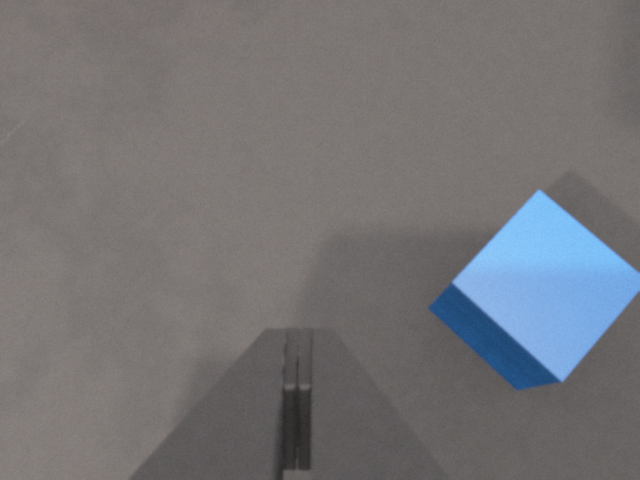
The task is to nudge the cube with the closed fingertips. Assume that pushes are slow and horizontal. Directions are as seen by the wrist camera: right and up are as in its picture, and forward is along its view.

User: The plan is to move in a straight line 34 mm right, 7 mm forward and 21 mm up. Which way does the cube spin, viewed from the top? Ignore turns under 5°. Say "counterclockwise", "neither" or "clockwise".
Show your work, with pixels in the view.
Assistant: The push goes from (299, 365) to (489, 240).
In the view, it goes mostly right.
The center of mass is at (527, 295). Projected to the push's height, it's at (533, 291).
The push's line passes above the center of mass.
Pushing right, above the center of mass, turns it clockwise.
Answer: clockwise
